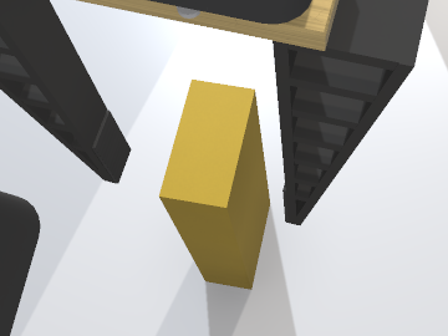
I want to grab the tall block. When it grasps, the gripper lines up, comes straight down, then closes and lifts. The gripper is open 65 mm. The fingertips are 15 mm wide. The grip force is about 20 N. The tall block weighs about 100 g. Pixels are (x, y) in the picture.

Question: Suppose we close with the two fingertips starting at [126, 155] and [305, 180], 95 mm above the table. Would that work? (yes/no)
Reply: yes
